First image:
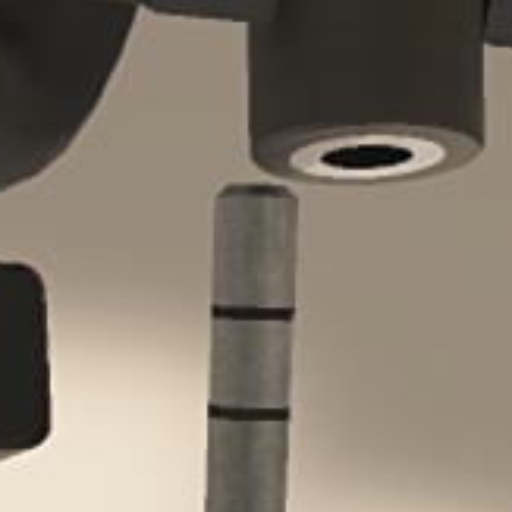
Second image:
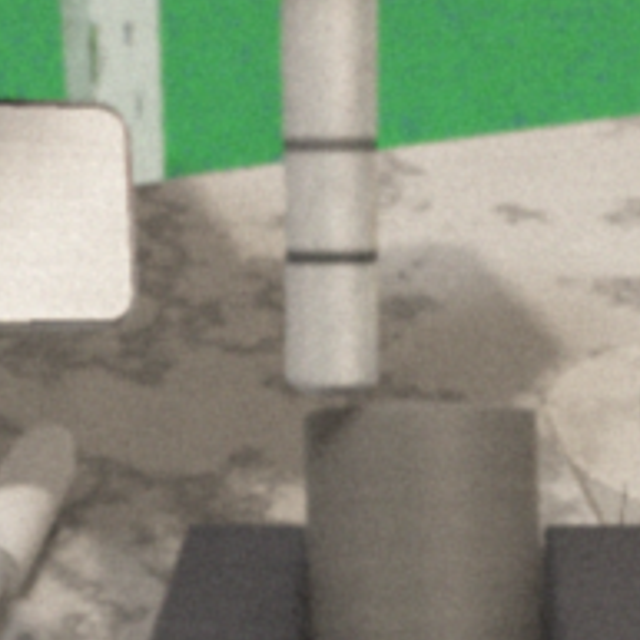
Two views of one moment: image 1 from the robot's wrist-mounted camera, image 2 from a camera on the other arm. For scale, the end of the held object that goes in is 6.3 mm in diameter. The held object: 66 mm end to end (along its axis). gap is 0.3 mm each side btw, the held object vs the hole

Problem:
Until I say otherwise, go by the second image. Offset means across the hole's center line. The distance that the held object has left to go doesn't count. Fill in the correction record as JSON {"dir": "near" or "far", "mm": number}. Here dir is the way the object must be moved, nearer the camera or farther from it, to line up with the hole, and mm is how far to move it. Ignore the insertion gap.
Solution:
{"dir": "far", "mm": 6.0}

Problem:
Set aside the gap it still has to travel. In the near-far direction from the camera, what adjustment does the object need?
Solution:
Move it farther from the camera.

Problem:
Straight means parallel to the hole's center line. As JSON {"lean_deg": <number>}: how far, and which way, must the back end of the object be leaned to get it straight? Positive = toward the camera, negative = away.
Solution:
{"lean_deg": -12}

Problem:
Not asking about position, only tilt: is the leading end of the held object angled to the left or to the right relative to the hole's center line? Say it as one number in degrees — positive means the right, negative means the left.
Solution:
-1

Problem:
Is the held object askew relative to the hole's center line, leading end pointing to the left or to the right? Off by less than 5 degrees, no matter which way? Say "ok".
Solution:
ok

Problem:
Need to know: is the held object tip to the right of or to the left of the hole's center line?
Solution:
Left

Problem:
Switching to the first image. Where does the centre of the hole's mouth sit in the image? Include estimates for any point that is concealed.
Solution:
(366, 156)

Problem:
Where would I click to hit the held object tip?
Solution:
(257, 185)

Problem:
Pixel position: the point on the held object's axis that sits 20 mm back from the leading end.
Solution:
(247, 450)

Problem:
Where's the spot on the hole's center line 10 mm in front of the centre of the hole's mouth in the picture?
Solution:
(370, 291)

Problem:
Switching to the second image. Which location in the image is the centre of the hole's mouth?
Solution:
(419, 409)

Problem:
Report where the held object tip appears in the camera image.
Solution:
(333, 391)

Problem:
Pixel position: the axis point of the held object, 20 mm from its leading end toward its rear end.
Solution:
(329, 99)

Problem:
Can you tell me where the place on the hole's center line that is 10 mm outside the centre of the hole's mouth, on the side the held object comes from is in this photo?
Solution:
(415, 273)

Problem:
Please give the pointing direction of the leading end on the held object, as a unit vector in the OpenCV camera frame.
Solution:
[0.00, 0.98, 0.21]

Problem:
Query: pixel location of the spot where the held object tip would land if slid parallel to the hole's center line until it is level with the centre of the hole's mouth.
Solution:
(333, 407)

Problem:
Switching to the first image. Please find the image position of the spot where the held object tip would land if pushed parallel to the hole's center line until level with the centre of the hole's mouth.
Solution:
(256, 171)

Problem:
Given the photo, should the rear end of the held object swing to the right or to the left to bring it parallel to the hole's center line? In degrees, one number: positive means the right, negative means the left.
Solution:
4

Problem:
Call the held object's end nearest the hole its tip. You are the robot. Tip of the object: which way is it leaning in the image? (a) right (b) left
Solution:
a
